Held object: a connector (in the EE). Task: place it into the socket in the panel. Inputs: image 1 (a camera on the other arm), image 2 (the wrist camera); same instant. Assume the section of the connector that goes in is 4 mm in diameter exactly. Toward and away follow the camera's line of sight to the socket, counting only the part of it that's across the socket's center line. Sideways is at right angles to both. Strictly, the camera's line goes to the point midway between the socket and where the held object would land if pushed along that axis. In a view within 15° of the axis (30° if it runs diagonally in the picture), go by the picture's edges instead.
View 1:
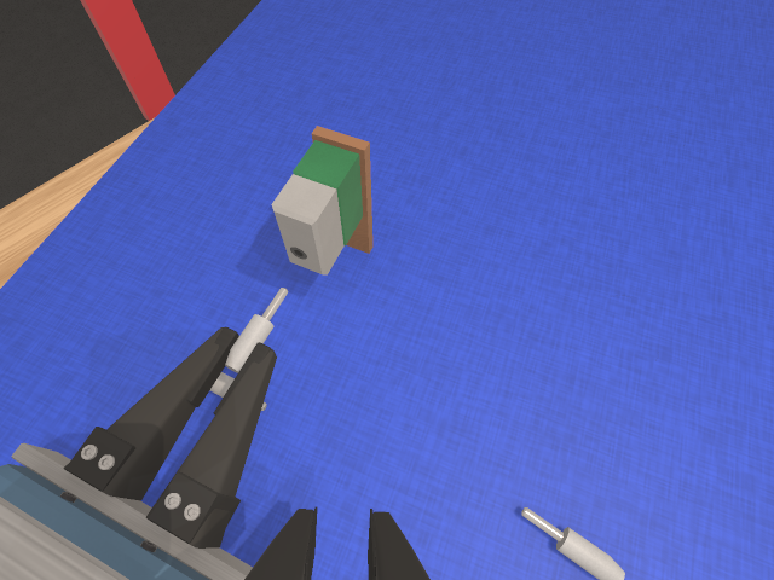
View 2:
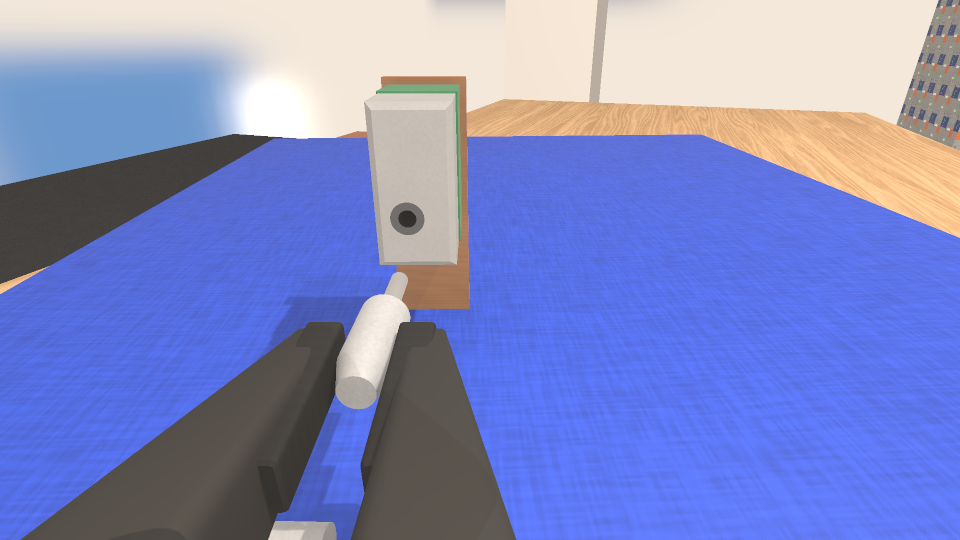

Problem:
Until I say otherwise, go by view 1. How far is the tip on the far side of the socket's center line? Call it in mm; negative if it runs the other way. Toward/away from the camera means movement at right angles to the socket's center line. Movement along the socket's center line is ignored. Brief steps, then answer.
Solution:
View 1: tip at x=285, y=289, socket at x=298, y=253
View 2: tip at x=400, y=278, socket at x=407, y=219
Let g be the gap along the axis, d the offset away from view 1's camera, and s the offset to the right in view 1
s ≈ 3.5 mm
In view 1 it looks 17.4 mm out along the axis: 0.91 g + 0.42 d = 17.4
In view 2 it looks 13.8 mm out along the axis: 0.35 g + 0.94 d + 0.03 s = 13.8
Solving: g = 15.0 mm, d = 9.0 mm
=> 9.0

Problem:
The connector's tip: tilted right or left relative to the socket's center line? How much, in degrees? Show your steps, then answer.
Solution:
Tip at x=285, y=289
30 mm back along its center line: x=248, y=343
If it were straight, that would be at x=250, y=344
The difference has a component of 2.1 px left
At about 2.34 px/mm, that's 2.1 / 2.34 = 0.9 mm
Its tail end leans asin(0.9 / 30) = 2° that way, so its tip points right
=> 2 deg right

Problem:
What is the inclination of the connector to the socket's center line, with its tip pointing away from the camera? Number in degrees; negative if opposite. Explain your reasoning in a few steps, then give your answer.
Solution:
If it were straight, the connector would be seen about 69° from end-on
It's seen about 70° from end-on
Its tail end leans 70 - 69 = 1° farther from the camera, so its tip points closer to the camera
=> -1
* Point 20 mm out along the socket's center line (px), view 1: x=276, y=288
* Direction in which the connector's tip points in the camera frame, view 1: [0.44, -0.79, 0.43]
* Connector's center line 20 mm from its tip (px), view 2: x=383, y=321
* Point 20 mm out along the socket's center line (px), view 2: x=396, y=248
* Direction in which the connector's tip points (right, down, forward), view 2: [0.02, -0.43, 0.90]
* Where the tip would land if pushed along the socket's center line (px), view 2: x=407, y=254
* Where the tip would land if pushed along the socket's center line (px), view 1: x=300, y=264
